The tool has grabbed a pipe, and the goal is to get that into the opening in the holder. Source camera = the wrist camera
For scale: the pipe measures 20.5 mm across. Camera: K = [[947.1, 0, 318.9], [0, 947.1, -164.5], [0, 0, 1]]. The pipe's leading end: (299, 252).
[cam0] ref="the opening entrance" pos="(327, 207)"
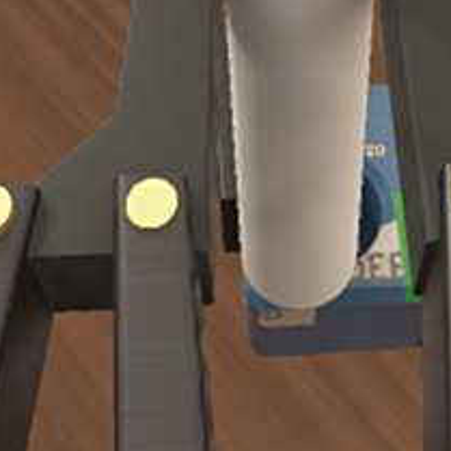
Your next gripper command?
Swing the pipe's rear end 8 deg toward the viewer, pivoting on its tip. Move the pipe 4.8 mm to the right and 10.9 mm away from the viewer. Then guide it straight in.

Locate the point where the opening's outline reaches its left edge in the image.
(271, 203)

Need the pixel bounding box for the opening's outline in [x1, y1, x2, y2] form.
[271, 155, 383, 264]

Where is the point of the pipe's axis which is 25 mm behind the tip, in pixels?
(299, 169)

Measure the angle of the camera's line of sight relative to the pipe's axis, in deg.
30

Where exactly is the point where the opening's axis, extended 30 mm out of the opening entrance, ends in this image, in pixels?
(333, 129)

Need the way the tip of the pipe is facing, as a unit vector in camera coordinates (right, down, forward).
[-0.01, 0.81, 0.59]

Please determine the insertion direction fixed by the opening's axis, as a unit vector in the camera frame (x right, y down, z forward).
[-0.03, 0.71, 0.70]

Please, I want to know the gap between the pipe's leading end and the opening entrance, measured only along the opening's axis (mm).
5.1

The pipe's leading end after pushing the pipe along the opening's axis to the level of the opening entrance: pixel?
(298, 263)

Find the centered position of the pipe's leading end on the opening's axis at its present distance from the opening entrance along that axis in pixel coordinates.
(328, 195)

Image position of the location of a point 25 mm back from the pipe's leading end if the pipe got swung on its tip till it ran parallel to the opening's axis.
(301, 189)
